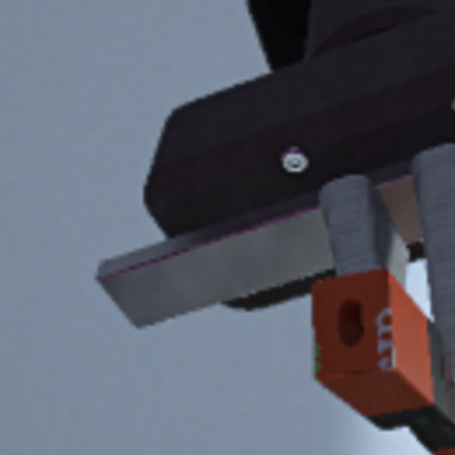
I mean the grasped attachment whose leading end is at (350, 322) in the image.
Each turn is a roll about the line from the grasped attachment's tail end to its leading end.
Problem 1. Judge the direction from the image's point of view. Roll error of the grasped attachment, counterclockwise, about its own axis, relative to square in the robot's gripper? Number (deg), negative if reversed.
-6

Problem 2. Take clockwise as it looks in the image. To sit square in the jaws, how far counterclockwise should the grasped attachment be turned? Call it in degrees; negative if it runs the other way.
6

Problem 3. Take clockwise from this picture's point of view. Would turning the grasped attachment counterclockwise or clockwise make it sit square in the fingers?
counterclockwise
